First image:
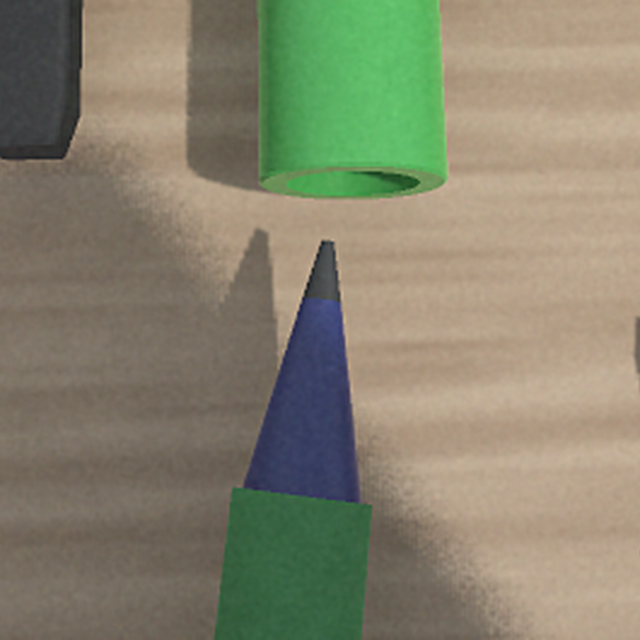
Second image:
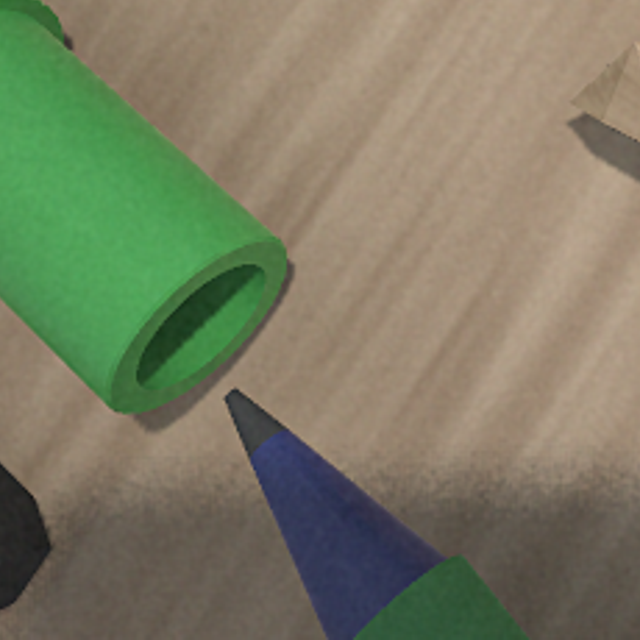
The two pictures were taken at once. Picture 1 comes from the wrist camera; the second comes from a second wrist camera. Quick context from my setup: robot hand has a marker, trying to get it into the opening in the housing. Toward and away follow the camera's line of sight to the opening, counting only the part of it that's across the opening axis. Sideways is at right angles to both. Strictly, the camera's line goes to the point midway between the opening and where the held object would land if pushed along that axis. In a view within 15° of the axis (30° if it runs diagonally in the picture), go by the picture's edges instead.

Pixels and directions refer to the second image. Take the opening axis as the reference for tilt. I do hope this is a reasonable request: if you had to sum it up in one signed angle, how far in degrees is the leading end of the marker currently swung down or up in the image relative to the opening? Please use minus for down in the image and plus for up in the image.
+8°
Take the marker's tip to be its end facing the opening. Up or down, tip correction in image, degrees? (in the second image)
Down 8°
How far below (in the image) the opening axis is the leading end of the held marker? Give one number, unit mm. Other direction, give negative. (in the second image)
2.8
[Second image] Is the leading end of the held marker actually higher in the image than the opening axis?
no
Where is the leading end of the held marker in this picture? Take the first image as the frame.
(327, 241)
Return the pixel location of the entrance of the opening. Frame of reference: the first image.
(352, 184)
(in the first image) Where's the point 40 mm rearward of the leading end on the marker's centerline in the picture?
(291, 605)
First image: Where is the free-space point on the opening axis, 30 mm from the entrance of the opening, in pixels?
(359, 443)
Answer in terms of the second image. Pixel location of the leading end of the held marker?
(230, 393)
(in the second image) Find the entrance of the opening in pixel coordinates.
(203, 326)
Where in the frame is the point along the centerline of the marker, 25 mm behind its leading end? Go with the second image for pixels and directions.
(375, 584)
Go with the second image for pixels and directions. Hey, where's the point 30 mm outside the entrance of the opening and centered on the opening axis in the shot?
(405, 518)
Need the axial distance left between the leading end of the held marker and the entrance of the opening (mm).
7.0 mm
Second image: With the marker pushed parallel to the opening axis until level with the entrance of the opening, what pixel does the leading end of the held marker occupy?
(186, 351)
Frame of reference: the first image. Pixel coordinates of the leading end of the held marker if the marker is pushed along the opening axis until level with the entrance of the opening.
(326, 184)
